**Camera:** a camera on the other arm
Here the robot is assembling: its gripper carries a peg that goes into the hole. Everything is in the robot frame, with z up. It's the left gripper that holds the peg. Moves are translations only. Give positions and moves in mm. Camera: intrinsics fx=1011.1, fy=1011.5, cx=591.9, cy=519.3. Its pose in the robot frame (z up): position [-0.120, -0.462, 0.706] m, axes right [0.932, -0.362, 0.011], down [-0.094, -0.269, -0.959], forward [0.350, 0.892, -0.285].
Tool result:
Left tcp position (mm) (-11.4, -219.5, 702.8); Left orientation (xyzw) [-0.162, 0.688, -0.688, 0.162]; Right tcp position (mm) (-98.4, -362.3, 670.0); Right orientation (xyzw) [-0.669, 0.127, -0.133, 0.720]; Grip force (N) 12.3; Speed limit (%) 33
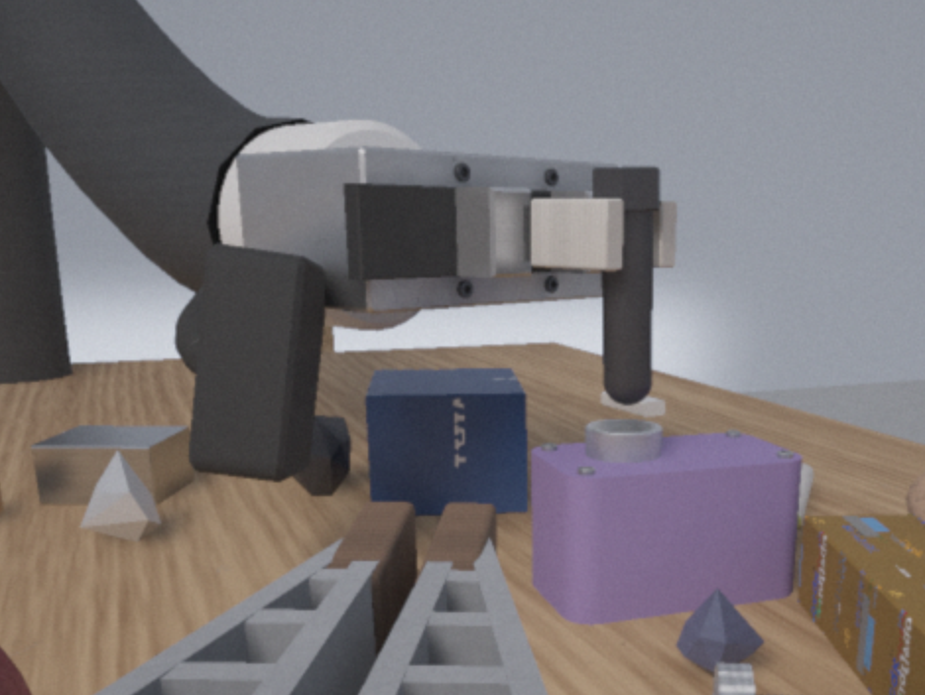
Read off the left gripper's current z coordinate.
702.8
